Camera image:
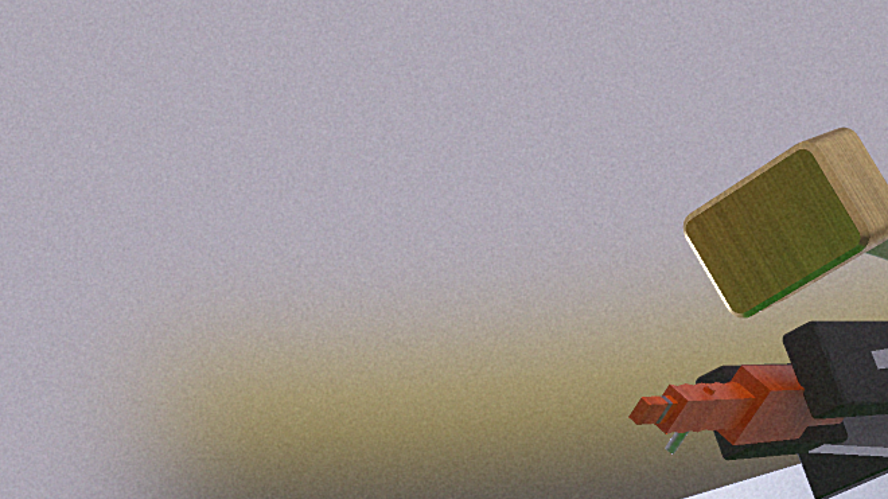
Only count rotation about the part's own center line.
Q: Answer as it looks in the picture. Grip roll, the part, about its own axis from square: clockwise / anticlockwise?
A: Anticlockwise

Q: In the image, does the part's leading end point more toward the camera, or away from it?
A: Toward

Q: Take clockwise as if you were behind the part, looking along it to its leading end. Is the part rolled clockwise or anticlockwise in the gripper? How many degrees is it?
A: Clockwise, 29°

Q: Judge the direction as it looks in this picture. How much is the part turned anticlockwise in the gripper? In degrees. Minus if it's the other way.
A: 29
